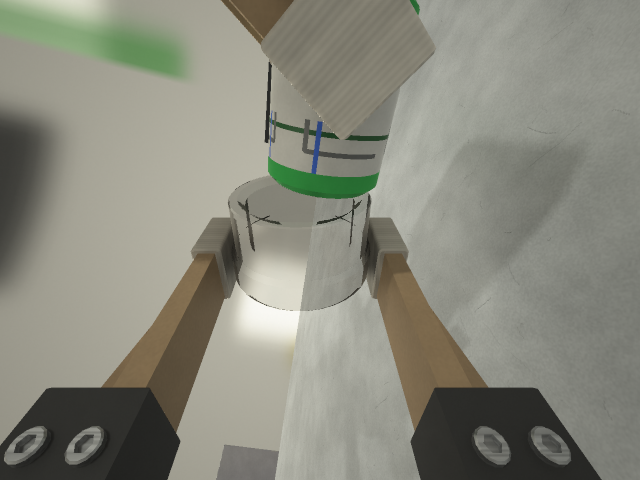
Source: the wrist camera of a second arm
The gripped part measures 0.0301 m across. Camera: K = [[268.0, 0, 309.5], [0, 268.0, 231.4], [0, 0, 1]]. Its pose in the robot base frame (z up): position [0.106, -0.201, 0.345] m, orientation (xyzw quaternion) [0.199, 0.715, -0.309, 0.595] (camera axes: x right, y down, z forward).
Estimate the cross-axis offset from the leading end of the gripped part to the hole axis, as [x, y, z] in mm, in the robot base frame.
[2.5, -3.2, 6.1]
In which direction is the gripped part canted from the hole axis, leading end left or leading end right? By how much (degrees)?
left, 7°
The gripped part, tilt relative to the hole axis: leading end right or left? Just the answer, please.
left
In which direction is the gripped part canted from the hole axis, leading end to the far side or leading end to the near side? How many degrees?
near side, 1°
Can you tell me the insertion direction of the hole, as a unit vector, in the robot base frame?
[0.93, 0.29, -0.23]
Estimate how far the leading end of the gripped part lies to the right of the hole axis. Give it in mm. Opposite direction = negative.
6
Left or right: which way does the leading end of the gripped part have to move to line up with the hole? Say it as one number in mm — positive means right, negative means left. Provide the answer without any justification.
-6
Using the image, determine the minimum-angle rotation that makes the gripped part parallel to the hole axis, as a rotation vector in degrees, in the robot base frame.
[-2, 6, -1]
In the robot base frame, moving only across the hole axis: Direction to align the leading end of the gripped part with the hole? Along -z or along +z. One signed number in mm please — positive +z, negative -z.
6
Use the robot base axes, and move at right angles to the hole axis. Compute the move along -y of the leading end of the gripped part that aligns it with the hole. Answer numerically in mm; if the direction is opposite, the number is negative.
3
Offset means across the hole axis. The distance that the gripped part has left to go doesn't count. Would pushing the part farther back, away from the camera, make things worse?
No
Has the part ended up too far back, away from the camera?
No
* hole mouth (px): (300, 193)
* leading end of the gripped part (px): (321, 180)
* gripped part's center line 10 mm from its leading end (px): (326, 144)
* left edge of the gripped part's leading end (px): (275, 175)
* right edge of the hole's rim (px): (354, 193)
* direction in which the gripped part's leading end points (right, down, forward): [-0.12, 0.87, 0.48]
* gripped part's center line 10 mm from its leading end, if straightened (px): (322, 144)
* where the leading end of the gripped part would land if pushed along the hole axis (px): (321, 198)
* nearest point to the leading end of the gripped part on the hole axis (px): (299, 176)
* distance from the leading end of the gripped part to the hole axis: 7 mm
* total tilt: 7°
